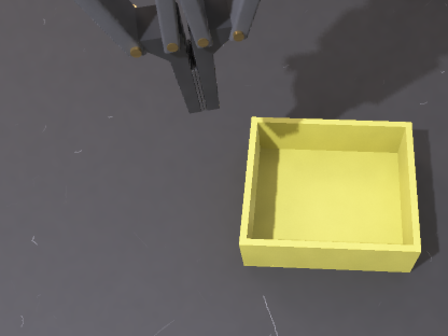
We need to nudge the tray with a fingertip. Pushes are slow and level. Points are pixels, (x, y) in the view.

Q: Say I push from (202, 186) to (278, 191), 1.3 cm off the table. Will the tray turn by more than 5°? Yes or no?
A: No
